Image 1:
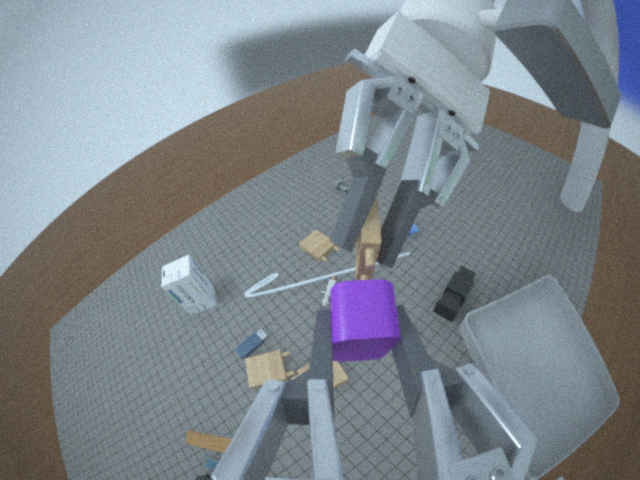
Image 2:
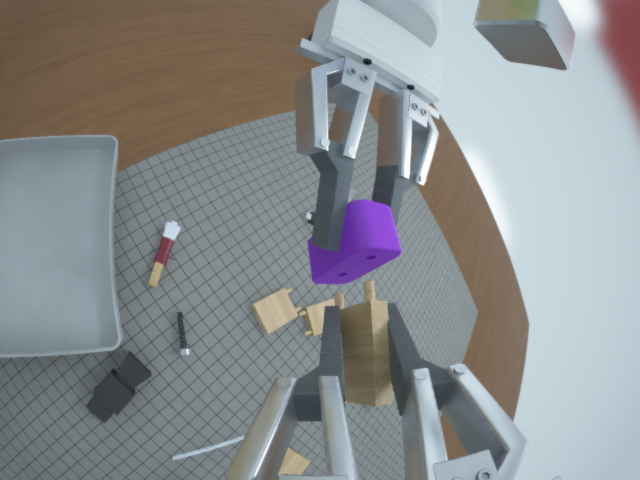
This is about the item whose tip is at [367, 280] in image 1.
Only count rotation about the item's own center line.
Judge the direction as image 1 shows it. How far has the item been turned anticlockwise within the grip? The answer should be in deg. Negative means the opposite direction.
31
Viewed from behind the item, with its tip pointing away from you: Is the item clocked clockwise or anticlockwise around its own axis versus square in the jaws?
clockwise
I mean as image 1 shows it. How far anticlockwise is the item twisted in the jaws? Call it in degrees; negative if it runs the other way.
31
